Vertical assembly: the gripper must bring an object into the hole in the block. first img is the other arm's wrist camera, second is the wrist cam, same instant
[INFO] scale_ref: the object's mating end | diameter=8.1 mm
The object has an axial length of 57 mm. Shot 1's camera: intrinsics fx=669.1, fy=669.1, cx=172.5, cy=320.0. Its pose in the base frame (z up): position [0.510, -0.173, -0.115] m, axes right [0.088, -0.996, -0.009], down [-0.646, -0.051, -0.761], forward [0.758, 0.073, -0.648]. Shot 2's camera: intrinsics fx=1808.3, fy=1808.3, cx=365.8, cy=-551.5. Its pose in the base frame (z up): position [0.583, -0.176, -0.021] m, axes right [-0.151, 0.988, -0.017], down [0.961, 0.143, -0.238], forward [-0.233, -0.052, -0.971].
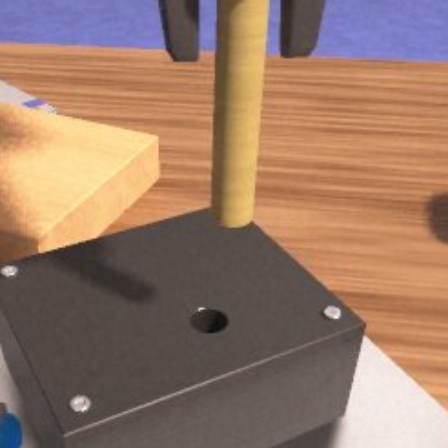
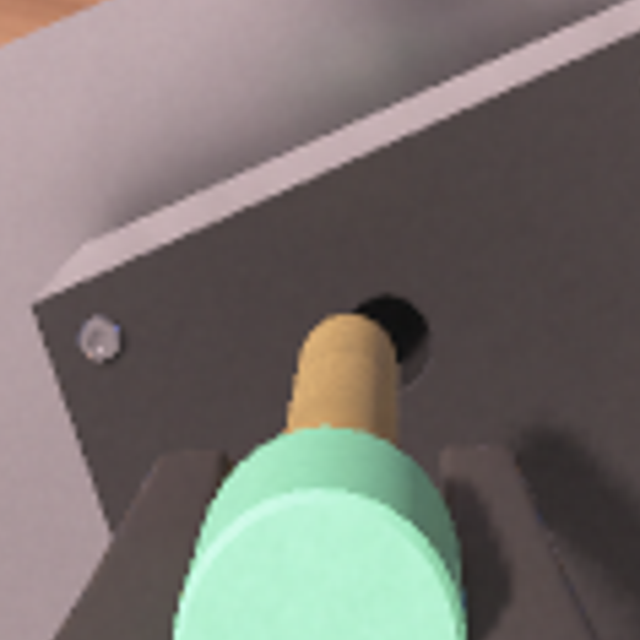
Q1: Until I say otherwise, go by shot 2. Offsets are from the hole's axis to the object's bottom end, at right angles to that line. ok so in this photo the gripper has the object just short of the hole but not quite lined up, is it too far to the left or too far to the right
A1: too far to the left
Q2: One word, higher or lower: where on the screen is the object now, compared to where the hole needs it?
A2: higher
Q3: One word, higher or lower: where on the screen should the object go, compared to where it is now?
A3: lower
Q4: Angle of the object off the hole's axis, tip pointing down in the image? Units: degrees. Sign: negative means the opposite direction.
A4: -0.4
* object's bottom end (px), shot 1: (231, 218)
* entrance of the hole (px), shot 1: (208, 320)
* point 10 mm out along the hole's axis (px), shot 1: (209, 285)
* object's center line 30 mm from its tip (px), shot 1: (239, 59)
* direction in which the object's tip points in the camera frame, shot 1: [0.01, 0.77, 0.64]
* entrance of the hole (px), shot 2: (387, 344)
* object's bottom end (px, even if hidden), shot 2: (348, 366)
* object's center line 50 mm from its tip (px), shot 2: (325, 600)
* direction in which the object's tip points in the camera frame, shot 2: [0.02, 0.23, 0.97]
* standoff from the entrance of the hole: 29.8 mm
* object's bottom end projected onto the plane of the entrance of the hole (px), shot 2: (356, 289)
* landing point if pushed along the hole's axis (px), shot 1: (224, 334)
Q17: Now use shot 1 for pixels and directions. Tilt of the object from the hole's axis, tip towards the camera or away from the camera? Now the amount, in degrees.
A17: towards, 0.4°
